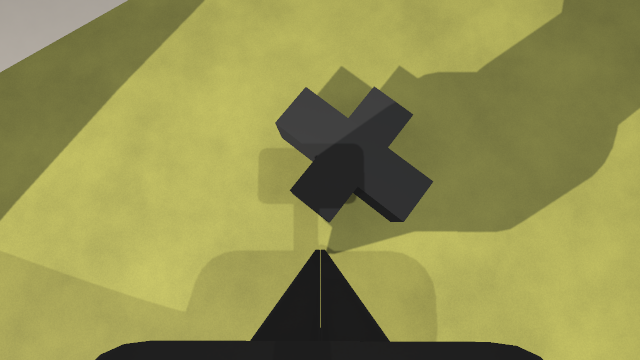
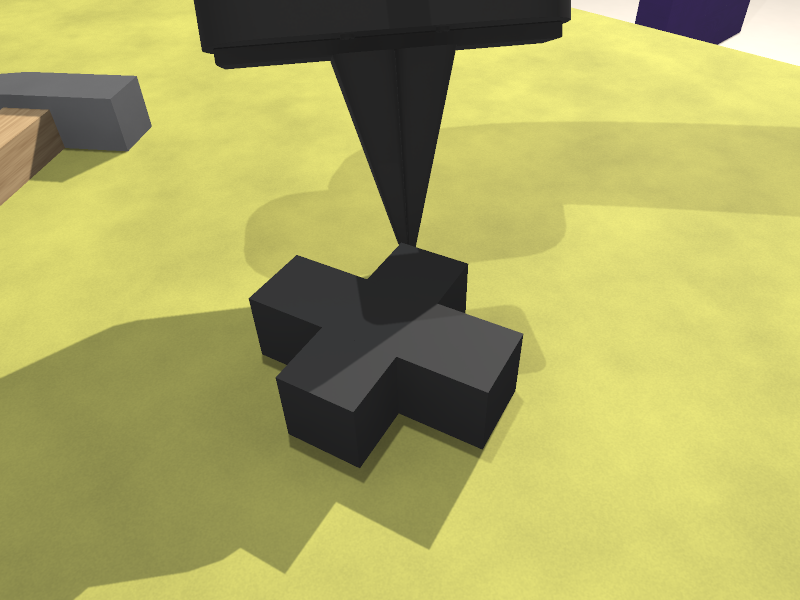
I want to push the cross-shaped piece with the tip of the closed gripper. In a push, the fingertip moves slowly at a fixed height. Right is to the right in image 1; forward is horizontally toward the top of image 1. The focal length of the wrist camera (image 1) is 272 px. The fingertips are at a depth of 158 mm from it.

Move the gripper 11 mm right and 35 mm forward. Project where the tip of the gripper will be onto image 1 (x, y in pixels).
[337, 198]

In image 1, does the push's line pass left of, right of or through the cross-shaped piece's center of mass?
Through it

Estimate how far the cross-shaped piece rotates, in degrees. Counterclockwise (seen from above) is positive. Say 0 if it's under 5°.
0

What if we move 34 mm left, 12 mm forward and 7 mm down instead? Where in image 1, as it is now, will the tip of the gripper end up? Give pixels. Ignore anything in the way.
[264, 237]

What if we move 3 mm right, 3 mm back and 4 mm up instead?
[324, 264]

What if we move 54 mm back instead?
[320, 358]
